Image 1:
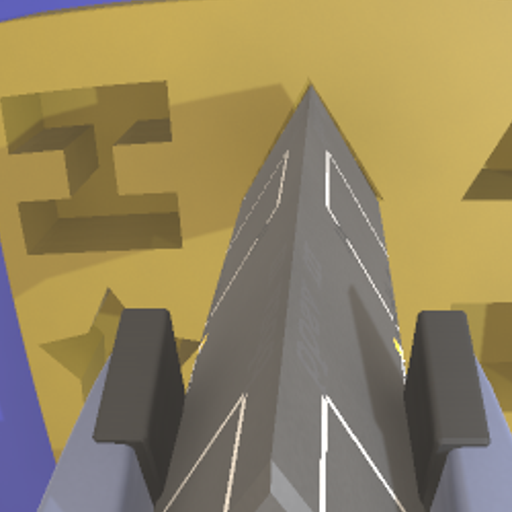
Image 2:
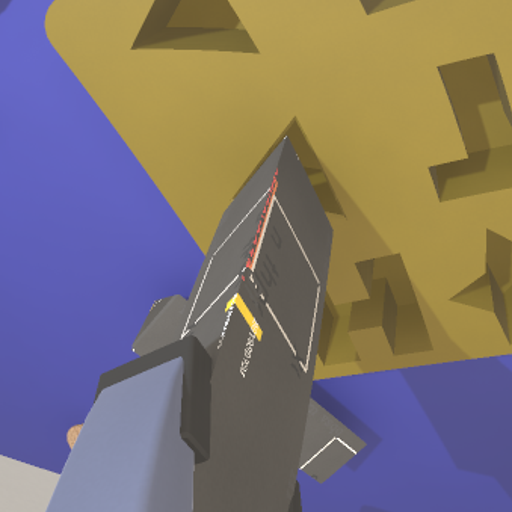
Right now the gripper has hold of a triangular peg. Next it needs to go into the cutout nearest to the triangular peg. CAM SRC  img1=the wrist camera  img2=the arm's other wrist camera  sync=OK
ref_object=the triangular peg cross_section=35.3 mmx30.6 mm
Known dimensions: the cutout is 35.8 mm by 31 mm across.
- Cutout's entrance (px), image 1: x=310, y=161
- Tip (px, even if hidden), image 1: x=310, y=162
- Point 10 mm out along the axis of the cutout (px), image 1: x=311, y=172
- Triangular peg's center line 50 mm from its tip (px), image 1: x=304, y=244
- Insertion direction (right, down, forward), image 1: [0.02, -0.50, 0.87]
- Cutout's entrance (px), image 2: x=290, y=180
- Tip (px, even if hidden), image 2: x=281, y=192
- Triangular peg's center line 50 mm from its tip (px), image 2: x=252, y=298
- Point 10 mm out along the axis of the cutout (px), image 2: x=285, y=195
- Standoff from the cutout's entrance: 0.0068 m
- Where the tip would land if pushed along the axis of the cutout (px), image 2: x=285, y=181
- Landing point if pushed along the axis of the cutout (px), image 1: x=310, y=155
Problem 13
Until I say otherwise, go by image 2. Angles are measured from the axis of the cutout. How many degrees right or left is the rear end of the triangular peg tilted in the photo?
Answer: 3° right.
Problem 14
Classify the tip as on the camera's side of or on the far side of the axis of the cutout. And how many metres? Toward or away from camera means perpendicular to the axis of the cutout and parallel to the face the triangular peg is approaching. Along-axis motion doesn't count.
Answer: Far side, 0.0013 m
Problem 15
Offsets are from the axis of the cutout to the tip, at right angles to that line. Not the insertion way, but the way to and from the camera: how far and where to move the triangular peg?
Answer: 1.3 mm closer to the camera
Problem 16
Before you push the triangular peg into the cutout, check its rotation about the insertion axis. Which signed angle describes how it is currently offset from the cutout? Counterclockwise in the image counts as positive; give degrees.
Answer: -2°
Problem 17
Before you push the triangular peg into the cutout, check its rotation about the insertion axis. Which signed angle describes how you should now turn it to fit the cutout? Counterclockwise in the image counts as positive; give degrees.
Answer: +2°
